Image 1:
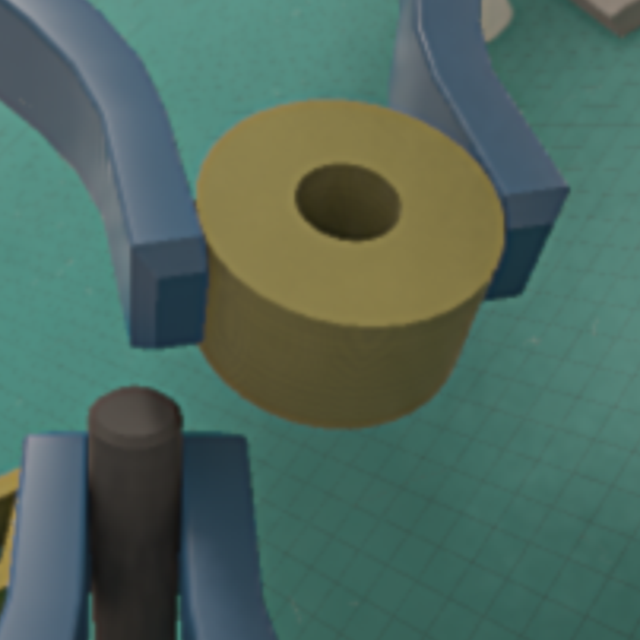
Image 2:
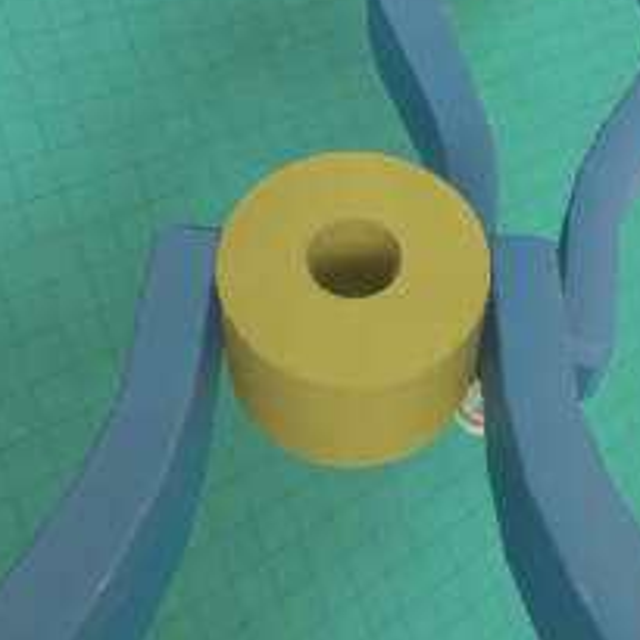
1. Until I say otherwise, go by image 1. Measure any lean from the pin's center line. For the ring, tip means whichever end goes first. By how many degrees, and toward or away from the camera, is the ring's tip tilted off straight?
21 degrees, away from the camera.
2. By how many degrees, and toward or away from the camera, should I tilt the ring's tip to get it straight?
21 degrees, toward the camera.
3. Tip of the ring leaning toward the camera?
No
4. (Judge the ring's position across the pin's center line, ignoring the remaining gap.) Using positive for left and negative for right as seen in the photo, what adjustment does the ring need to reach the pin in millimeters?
+16.9 mm
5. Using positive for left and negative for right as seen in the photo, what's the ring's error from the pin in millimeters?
-16.9 mm
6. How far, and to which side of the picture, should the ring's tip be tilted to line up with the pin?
3° to the right
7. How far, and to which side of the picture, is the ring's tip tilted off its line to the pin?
3° to the left
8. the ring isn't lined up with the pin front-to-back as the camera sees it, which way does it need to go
forward, toward the camera
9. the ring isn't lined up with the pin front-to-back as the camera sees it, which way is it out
back, away from the camera
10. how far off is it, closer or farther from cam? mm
farther, 11.1 mm
